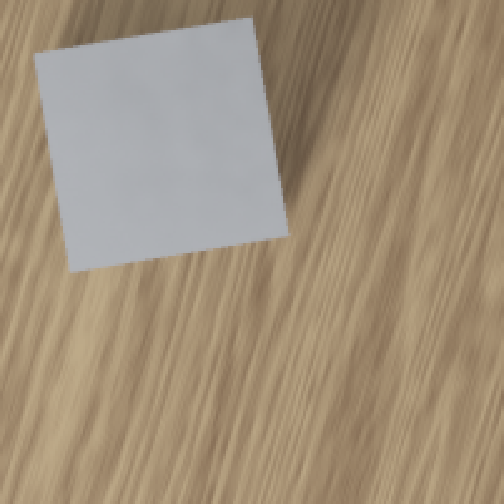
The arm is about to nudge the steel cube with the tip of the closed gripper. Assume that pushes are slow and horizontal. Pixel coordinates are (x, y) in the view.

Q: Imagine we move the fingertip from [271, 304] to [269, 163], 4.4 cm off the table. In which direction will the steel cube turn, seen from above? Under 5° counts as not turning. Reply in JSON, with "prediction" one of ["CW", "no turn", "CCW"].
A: {"prediction": "CCW"}
